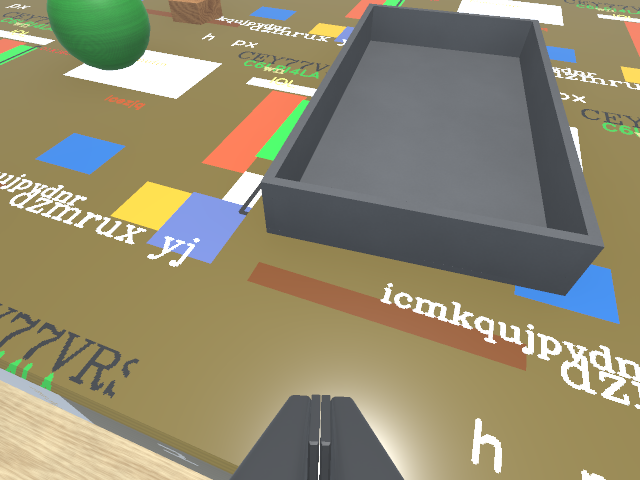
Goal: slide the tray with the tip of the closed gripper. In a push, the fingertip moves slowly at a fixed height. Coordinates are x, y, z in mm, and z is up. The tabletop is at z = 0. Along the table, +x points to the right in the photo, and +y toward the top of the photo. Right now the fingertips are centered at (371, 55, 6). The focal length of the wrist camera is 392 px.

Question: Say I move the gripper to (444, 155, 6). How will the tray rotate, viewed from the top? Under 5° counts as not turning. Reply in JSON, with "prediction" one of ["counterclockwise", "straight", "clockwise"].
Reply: {"prediction": "counterclockwise"}
